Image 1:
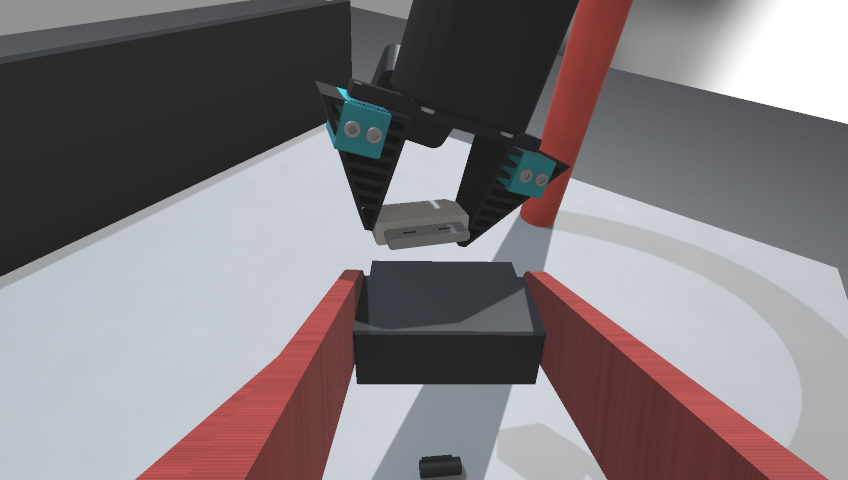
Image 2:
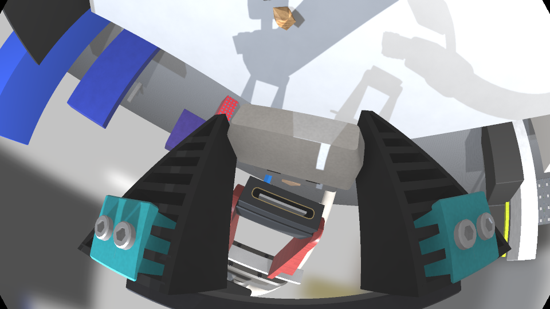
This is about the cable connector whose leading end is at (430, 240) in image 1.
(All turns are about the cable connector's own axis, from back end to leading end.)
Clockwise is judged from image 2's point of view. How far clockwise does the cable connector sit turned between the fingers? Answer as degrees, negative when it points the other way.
18

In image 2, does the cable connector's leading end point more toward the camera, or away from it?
away
